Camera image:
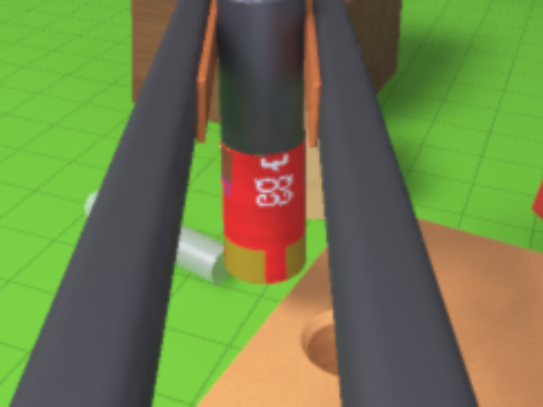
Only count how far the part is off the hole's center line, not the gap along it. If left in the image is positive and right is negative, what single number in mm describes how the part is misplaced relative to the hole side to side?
+16 mm
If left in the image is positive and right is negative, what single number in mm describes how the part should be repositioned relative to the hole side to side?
-16 mm
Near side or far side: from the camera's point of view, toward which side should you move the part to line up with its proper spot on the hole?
Near side
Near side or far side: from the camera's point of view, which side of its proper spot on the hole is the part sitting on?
Far side
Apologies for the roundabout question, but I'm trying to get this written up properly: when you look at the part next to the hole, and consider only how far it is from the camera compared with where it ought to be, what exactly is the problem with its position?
It's too far from the camera
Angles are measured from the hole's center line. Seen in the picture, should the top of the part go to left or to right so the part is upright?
right
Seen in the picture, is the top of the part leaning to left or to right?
left
